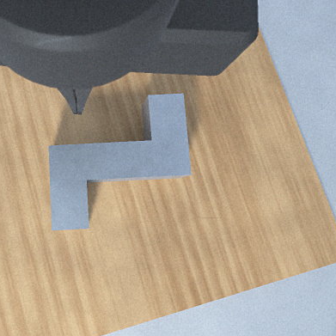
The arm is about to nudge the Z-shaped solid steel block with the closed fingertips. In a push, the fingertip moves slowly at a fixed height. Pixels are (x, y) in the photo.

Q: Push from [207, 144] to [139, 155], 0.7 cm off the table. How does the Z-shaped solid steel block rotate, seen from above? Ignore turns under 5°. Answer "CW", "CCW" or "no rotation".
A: no rotation
